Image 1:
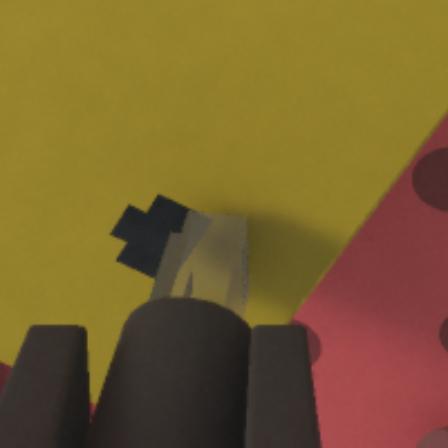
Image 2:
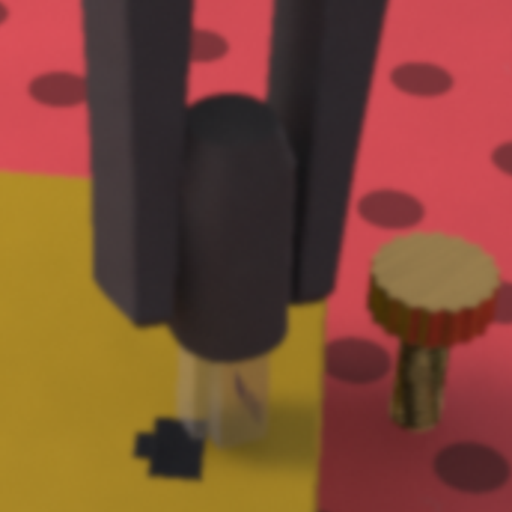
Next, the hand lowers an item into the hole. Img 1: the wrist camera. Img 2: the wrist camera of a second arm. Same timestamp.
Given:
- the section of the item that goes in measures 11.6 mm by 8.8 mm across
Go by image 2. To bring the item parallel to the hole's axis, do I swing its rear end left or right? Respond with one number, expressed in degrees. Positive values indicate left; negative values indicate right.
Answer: -2

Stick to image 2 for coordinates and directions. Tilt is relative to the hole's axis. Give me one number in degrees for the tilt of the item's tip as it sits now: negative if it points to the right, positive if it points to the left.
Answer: -2°

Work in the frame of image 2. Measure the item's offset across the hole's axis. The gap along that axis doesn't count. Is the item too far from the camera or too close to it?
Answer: Too far from the camera, by 4.0 mm.

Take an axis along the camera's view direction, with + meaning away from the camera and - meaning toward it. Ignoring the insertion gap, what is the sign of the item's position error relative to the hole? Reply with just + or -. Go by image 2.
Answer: +

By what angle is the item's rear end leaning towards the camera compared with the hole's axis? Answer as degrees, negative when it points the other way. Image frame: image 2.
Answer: 0

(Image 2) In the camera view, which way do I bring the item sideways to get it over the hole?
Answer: To the left

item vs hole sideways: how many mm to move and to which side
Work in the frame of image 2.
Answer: 5.7 mm, left

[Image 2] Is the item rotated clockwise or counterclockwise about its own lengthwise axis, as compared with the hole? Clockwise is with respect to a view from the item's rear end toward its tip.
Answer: counterclockwise

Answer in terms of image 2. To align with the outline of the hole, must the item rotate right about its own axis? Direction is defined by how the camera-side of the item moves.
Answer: no

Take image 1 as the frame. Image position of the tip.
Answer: [220, 252]

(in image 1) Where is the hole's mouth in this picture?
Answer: [163, 240]

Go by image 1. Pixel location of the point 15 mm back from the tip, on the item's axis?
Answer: [192, 350]

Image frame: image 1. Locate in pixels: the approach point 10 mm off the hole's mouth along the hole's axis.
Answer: [146, 303]

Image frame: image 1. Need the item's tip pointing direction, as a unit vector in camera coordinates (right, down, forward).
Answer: [0.14, -0.48, 0.87]

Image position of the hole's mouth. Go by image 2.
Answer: [177, 448]

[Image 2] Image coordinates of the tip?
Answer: [224, 417]

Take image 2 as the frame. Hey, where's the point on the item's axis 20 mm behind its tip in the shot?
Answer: [227, 294]

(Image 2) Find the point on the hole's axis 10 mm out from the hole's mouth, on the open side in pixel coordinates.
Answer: [181, 388]

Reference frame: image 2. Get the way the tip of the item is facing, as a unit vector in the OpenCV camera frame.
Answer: [-0.01, 0.73, 0.69]

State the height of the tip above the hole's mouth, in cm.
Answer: 0.23

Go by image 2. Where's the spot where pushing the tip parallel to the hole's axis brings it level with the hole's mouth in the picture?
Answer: [223, 431]

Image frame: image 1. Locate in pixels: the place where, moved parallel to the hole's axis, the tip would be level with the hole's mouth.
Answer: [223, 238]
